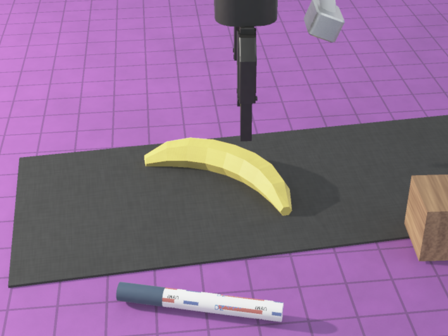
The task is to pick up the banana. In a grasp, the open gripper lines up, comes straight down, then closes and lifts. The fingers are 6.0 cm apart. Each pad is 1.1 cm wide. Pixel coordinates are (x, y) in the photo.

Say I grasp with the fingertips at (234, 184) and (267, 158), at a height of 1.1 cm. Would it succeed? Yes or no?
Yes
